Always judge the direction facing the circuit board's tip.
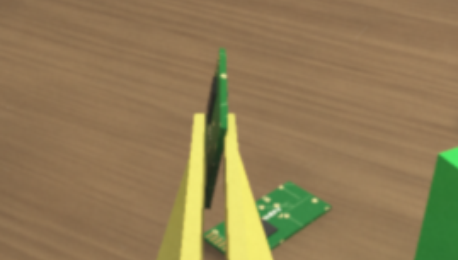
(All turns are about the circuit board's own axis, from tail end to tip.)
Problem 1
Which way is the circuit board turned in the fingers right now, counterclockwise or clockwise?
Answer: Counterclockwise
